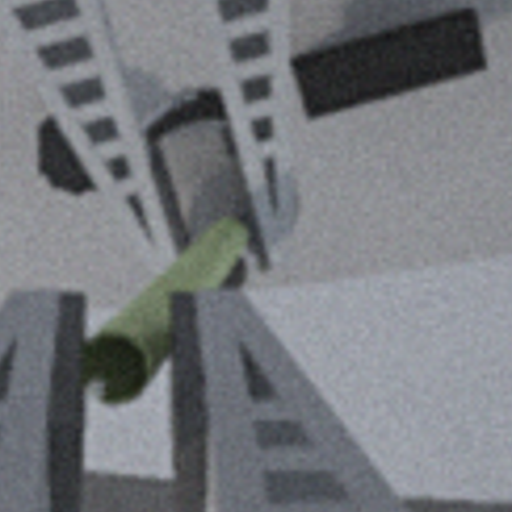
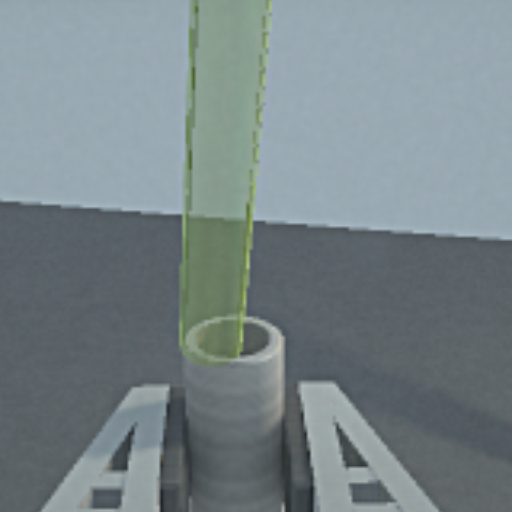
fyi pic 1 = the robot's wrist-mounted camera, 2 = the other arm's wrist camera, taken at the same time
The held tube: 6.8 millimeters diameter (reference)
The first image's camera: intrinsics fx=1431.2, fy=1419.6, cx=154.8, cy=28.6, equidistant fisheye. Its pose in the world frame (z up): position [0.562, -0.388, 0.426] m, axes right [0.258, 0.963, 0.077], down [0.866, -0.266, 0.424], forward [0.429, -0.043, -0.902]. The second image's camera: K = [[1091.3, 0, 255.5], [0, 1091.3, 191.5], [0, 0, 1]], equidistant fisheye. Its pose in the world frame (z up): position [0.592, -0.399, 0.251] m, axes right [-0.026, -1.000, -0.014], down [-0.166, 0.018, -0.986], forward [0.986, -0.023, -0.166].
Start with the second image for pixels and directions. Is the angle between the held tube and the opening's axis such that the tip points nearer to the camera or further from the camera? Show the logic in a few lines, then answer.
If it were straight, the held tube would be seen about 60° from end-on
It's seen about 42° from end-on
Its rear end leans 60 - 42 = 18° nearer to the camera, so its tip points further from the camera
Answer: further

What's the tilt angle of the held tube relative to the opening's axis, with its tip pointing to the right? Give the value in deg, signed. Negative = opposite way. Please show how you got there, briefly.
Tip at x=210, y=343
30 mm back along its center line: x=223, y=120
If it were straight, that would be at x=203, y=76
The difference has a component of 19.8 px to the right
At about 10.62 px/mm, that's 19.8 / 10.62 = 1.9 mm
Its rear end leans asin(1.9 / 30) = 4° that way, so its tip points to the left
Answer: -4

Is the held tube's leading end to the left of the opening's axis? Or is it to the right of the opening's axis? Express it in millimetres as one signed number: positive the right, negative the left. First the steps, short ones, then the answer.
Tip at x=210, y=343, opening at x=232, y=338
Gap along the axis ≈ 3.9 mm
Pushed straight in, it lands at x=211, y=374
Its miss has a component of 22.1 px to the left
Scale that way ≈ 8.81 px/mm
Offset = 22.1 / 8.81 = 2.5 mm
Answer: -2.5

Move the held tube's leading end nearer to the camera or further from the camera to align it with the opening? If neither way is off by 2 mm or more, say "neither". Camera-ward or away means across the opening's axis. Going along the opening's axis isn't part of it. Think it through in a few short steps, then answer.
The second image: tip at x=210, y=343, opening at x=232, y=338
The first image: tip at x=228, y=237, opening at x=224, y=271
Let g be the gap along the axis, d the offset away from the second image's camera, and s the offset to the right in the second image
s ≈ -2.5 mm
In the second image it looks -0.5 mm out along the axis: 0.87 g + 0.5 d + 0.01 s = -0.5
In the first image it looks -5.9 mm out along the axis: 0.39 g + 0.91 d + 0.11 s = -5.9
Solving: g = 4.0 mm, d = -7.9 mm
Answer: further
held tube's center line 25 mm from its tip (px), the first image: x=216, y=251
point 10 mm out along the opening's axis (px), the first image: x=228, y=293
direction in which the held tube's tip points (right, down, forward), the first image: [0.13, 0.06, 0.99]
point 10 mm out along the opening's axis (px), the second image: x=231, y=261
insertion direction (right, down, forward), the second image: [0.01, 0.93, 0.38]
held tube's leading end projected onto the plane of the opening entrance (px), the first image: x=226, y=229
